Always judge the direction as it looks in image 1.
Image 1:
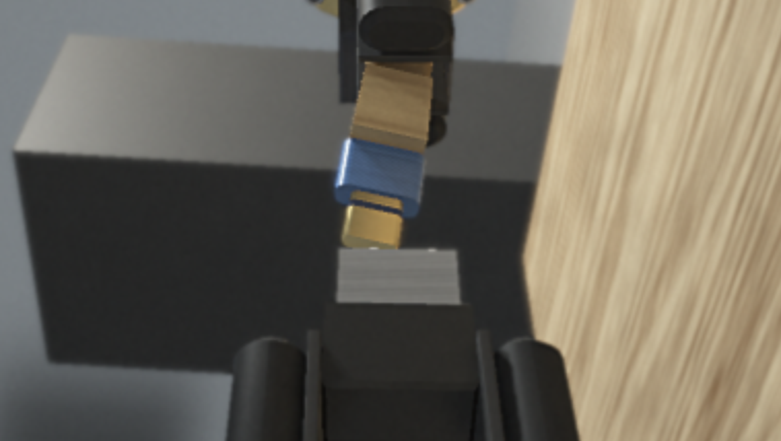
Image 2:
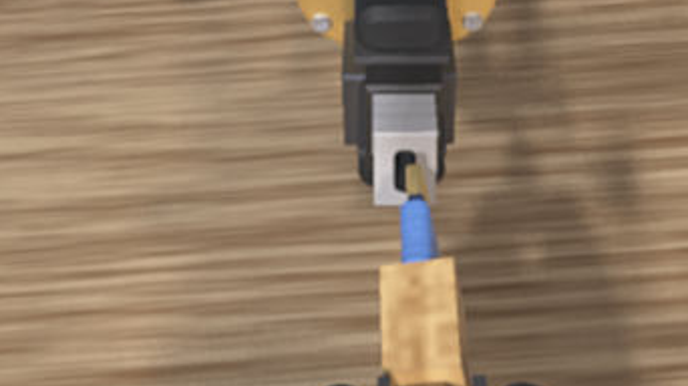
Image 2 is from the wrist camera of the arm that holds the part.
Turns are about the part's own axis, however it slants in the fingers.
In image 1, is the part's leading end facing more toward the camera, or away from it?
Toward
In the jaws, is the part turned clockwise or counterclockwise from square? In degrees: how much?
10° clockwise
